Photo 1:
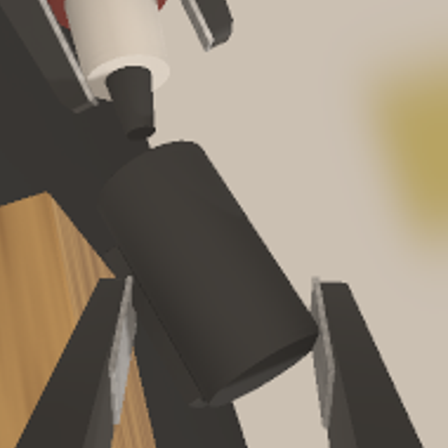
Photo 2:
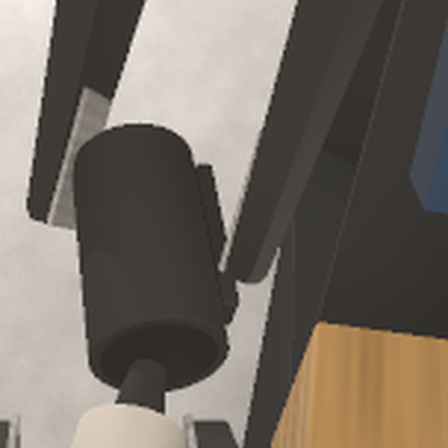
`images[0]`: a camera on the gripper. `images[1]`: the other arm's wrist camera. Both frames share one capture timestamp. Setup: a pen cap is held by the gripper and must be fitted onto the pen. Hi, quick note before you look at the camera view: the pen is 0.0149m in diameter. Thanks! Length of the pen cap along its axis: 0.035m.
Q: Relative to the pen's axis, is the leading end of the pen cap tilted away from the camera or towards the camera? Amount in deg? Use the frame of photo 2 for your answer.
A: Away, 2 degrees
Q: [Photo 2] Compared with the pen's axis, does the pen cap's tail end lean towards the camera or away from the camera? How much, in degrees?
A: Towards, 2 degrees
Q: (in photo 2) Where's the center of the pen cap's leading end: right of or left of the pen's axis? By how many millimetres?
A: Right, 1.1 mm
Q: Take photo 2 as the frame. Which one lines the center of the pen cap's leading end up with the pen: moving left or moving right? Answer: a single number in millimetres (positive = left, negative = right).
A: 1.1
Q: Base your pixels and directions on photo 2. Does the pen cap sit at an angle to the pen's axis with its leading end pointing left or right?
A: Right
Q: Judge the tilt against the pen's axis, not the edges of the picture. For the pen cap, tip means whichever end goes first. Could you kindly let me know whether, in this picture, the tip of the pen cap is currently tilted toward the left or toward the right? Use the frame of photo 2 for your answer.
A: The tip is tilted toward the right.
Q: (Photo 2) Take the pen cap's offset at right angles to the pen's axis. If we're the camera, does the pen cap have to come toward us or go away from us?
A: toward us
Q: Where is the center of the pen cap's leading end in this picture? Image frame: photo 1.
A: (150, 179)
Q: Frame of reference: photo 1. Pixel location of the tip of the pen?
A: (141, 133)
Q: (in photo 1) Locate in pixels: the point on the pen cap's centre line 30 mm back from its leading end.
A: (249, 341)
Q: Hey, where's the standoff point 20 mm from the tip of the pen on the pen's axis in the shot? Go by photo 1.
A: (169, 255)
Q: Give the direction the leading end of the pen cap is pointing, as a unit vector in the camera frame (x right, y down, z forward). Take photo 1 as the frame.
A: [-0.50, -0.78, 0.36]
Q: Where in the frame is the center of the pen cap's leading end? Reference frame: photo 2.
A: (159, 358)
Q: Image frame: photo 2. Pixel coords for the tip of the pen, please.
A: (148, 369)
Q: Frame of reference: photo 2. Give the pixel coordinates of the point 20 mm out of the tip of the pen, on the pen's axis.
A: (174, 253)
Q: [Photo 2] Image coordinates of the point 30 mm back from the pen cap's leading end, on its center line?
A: (135, 192)
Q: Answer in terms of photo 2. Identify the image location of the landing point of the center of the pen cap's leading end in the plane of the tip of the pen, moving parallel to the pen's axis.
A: (151, 393)
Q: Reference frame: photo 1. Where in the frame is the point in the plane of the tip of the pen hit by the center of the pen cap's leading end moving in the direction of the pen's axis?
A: (143, 147)
